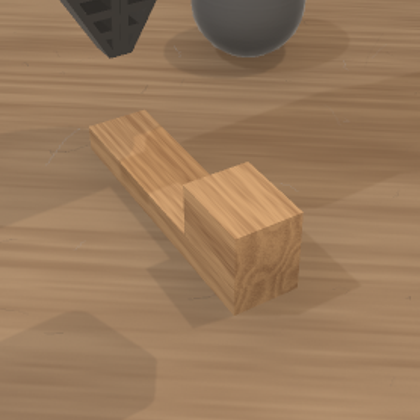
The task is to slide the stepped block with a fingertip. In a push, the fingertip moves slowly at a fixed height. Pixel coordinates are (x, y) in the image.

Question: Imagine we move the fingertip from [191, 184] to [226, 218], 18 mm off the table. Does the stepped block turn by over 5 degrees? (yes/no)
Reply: no
